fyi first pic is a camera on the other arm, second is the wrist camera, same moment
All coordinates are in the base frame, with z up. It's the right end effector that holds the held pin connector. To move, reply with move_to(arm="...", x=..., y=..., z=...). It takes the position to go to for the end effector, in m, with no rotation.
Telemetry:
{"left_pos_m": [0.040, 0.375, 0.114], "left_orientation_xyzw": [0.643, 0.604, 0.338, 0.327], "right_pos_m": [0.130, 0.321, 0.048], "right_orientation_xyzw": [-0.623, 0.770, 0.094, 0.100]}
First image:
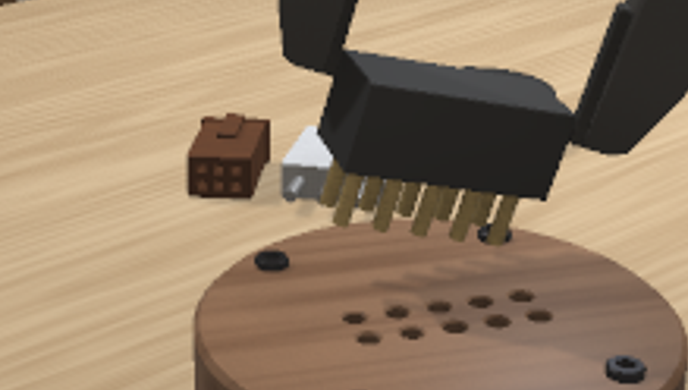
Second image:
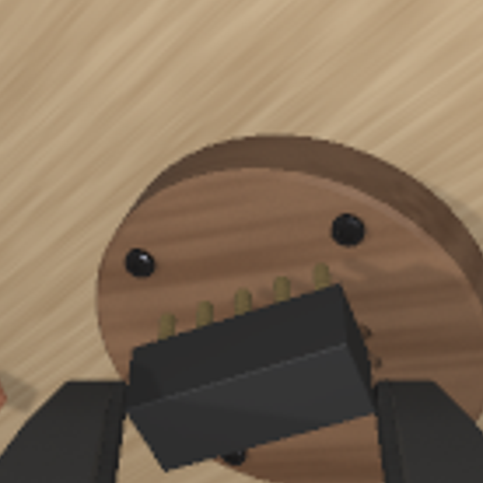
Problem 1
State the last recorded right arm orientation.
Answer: [-0.623, 0.770, 0.094, 0.100]
